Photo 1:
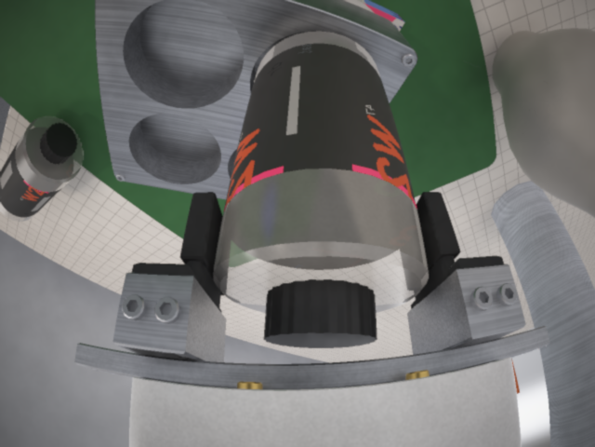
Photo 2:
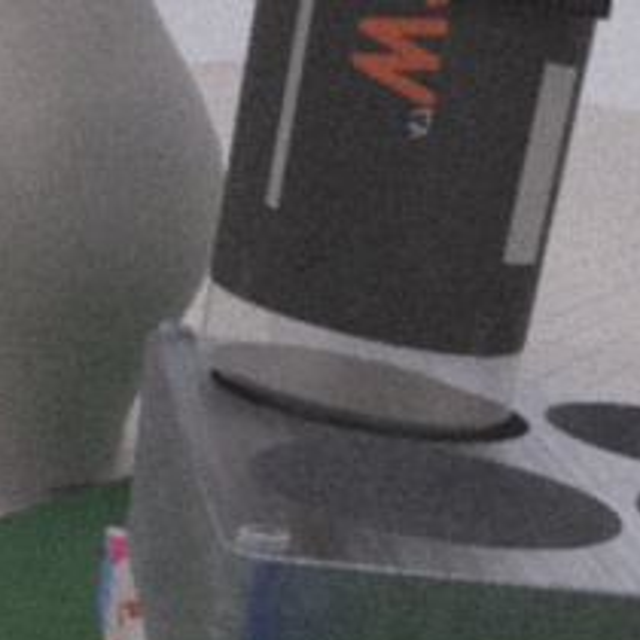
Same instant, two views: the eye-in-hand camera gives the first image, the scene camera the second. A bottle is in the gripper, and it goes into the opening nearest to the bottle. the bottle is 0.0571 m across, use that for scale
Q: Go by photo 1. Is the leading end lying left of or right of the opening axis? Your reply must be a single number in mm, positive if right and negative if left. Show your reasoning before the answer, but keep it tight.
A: Leading end at (317, 85), opening at (312, 88)
Gap along the axis ≈ 1.6 mm
Pushed straight in, it lands at (317, 83)
Its miss has a component of 6.1 px right
Scale that way ≈ 2.14 px/mm
Offset = 6.1 / 2.14 = 2.9 mm
Answer: 2.9

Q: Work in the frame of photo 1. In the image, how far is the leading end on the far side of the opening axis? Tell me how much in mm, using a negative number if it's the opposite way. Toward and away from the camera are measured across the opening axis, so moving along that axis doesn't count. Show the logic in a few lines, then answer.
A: Photo 1: leading end at (317, 85), opening at (312, 88)
Photo 2: leading end at (355, 386), opening at (373, 399)
Let g be the gap along the axis, d the offset away from photo 1's camera, and s the offset to the right in photo 1
s ≈ 2.8 mm
In photo 1 it looks -1.1 mm out along the axis: 0.52 g + 0.85 d - 0.02 s = -1.1
In photo 2 it looks 1.8 mm out along the axis: 0.98 g + 0.12 d + 0.16 s = 1.8
Solving: g = 1.7 mm, d = -2.2 mm
Answer: -2.2

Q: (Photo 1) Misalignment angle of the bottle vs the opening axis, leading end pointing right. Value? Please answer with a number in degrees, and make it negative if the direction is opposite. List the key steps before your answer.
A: Leading end at (317, 85)
50 mm back along its center line: (319, 163)
If it were straight, that would be at (326, 160)
The difference has a component of 6.9 px left
At about 2.92 px/mm, that's 6.9 / 2.92 = 2.4 mm
Its tail end leans asin(2.4 / 50) = 3° that way, so its leading end points right
Answer: 3

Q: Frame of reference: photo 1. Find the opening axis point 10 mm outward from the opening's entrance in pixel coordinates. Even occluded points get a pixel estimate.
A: (313, 99)

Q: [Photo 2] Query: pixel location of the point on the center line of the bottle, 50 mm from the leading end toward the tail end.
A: (409, 112)

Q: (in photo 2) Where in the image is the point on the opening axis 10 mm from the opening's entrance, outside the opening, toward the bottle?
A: (380, 345)

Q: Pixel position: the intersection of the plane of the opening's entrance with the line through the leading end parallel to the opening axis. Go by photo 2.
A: (354, 394)
